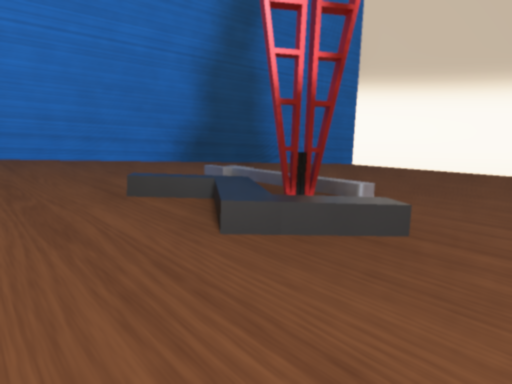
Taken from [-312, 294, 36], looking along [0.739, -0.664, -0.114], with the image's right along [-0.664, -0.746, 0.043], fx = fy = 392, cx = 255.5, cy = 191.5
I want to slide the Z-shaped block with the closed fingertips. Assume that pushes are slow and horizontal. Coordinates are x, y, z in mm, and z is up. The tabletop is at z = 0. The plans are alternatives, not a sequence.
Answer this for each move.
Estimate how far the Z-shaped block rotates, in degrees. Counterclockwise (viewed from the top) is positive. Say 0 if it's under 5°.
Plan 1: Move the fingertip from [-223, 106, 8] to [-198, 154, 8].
-17
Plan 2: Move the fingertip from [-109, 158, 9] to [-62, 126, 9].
-7
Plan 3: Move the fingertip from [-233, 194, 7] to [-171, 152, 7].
7
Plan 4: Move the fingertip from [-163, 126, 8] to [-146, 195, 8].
-29
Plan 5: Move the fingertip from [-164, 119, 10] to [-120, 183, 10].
0
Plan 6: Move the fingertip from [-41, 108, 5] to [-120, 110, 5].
-11
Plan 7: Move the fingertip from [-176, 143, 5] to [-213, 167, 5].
-7
